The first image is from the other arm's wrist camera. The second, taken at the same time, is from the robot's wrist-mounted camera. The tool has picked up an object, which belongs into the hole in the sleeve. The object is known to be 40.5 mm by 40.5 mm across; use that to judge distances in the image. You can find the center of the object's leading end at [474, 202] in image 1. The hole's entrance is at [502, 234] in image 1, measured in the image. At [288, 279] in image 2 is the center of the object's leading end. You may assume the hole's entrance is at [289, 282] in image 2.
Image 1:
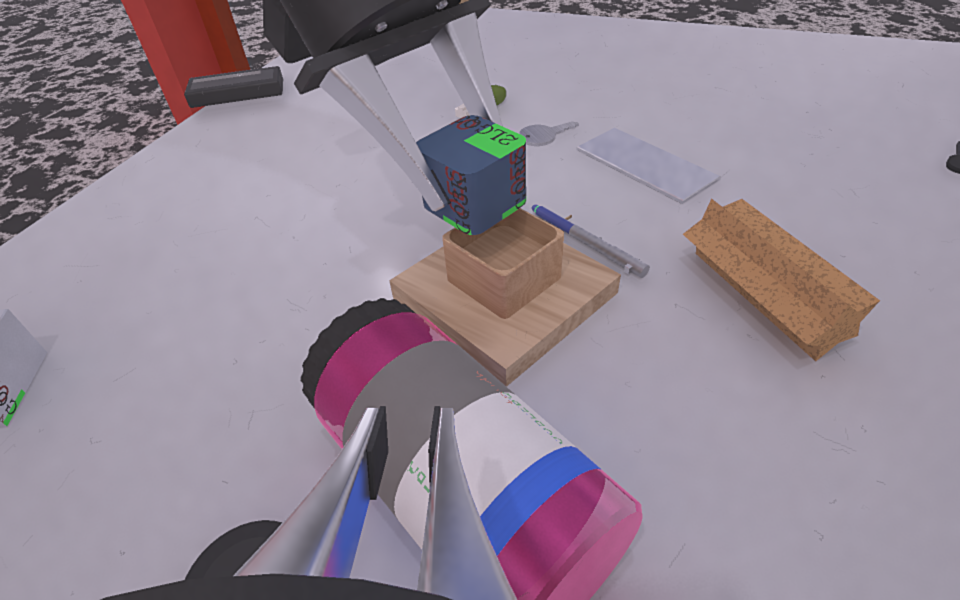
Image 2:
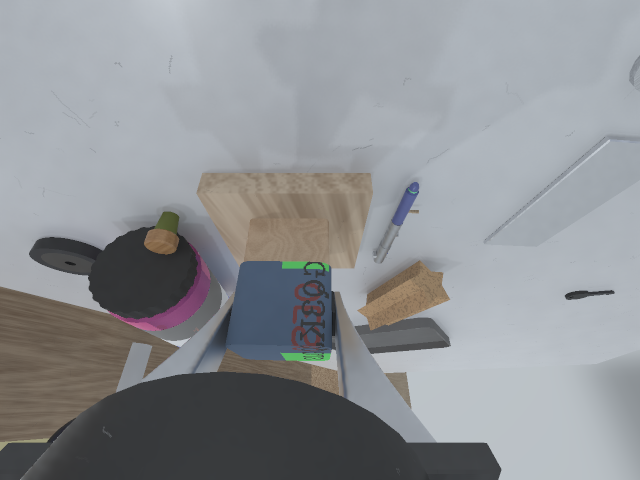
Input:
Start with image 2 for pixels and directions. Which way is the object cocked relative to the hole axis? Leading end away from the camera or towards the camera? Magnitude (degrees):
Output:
0°
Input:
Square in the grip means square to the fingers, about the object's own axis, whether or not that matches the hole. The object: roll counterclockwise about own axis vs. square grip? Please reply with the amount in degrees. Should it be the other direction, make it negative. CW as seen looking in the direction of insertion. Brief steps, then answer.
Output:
Across its leading end, its midline runs from [247, 279] to [330, 280]
Square in the fingers, that would run from [247, 279] to [330, 280]
So it's rolled about 0°
Final answer: 0
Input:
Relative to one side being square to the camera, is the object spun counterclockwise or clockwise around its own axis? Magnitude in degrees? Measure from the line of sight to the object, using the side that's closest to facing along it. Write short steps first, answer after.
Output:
Across its leading end, its midline runs from [247, 279] to [330, 280]
Square to the camera, that would run from [246, 277] to [330, 282]
So it's rolled about 7° counterclockwise
Final answer: 7° counterclockwise
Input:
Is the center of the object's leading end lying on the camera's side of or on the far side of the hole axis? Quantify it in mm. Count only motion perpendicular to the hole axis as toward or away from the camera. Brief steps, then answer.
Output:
Image 2: leading end at [288, 279], hole at [289, 282]
Image 1: leading end at [474, 202], hole at [502, 234]
Let g be the gap along the axis, d the offset away from image 2's camera, and s the offset to the right in image 2
s ≈ -0.5 mm
In image 2 it looks -1.1 mm out along the axis: 0.93 g + 0.37 d = -1.1
In image 1 it looks 16.3 mm out along the axis: 0.79 g - 0.49 d + 0.38 s = 16.3
Solving: g = 7.4 mm, d = -21.7 mm
Final answer: 21.7 mm to the camera's side
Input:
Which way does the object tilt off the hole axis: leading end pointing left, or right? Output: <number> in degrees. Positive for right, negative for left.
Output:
1
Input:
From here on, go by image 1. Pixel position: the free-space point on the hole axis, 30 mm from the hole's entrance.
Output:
[501, 182]
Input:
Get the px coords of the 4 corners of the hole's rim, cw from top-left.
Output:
[443, 236], [502, 199], [563, 232], [503, 274]
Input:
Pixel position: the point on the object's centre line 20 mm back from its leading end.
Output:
[471, 168]
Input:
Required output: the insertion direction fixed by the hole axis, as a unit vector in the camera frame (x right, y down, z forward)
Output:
[0.05, 0.71, 0.70]
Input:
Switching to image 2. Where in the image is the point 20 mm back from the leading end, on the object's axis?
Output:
[285, 321]
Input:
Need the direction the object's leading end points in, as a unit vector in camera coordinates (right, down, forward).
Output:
[0.02, -0.86, 0.51]
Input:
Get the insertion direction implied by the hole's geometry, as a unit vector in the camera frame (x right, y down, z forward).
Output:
[0.00, -0.86, 0.51]
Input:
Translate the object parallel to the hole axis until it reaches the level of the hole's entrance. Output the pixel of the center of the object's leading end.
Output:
[289, 265]
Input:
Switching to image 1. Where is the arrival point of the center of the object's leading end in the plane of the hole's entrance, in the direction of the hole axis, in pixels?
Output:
[475, 214]
